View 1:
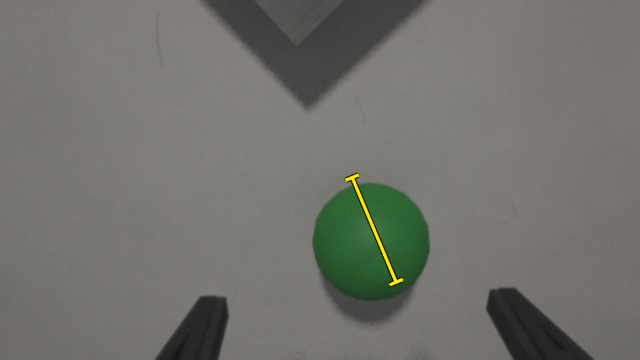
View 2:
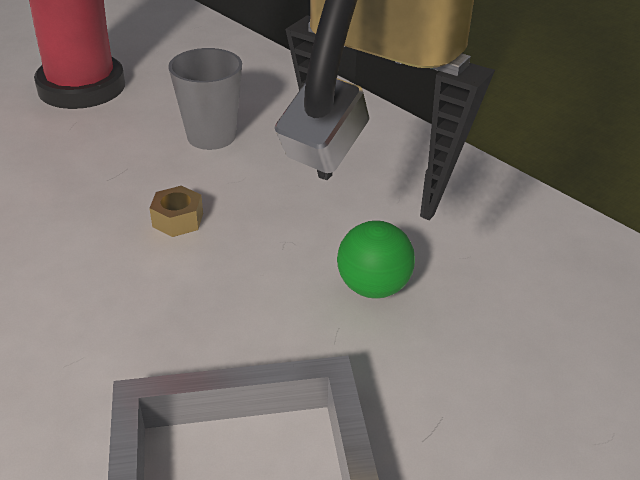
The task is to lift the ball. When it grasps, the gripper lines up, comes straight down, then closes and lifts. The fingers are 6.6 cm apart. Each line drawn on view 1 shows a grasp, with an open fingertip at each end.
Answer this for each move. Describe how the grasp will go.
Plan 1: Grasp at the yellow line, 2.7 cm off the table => It's held firmly, and lifts cleanly.
